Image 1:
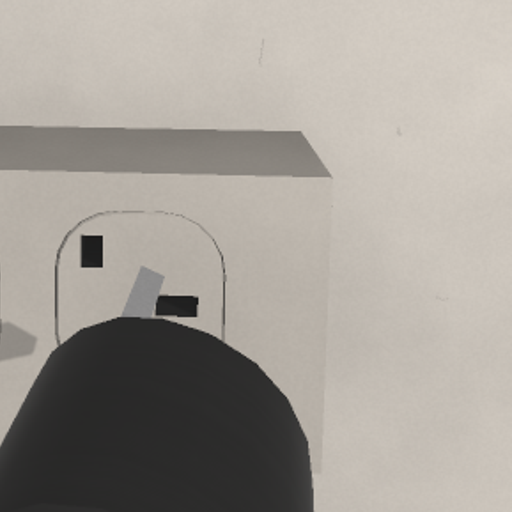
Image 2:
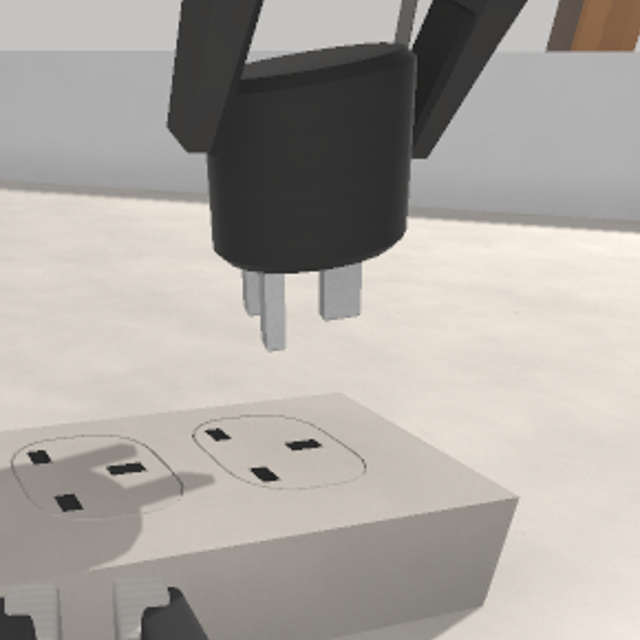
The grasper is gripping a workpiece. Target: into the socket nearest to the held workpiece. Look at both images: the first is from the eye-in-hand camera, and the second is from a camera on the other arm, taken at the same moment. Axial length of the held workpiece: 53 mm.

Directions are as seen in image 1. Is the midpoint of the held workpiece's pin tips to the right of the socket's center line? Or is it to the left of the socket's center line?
Right

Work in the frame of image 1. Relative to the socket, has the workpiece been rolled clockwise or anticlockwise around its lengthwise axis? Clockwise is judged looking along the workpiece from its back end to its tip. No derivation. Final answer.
Clockwise

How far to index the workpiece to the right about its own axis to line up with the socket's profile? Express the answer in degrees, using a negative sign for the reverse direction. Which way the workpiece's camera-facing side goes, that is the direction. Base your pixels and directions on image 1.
-19

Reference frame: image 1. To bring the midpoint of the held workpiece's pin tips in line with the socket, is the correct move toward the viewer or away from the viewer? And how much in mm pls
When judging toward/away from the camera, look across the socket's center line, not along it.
Away, 6 mm

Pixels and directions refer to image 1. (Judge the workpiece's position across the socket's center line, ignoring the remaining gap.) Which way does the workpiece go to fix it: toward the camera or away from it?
Away from the camera, 6 mm.

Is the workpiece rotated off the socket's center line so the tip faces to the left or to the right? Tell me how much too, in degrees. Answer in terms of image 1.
Right, 11 deg
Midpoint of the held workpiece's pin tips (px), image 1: (179,369)
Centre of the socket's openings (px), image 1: (139,304)
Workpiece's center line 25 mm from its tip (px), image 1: (151,491)
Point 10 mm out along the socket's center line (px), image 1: (138,334)
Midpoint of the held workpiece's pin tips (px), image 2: (305,321)
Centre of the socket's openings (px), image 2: (275,448)
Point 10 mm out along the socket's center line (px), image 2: (282,409)
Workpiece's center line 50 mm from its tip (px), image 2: (303,76)
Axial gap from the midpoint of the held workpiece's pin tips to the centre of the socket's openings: 28 mm
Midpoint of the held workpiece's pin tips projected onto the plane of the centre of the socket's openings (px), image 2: (287,435)
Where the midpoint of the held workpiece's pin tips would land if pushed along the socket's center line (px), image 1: (172,278)
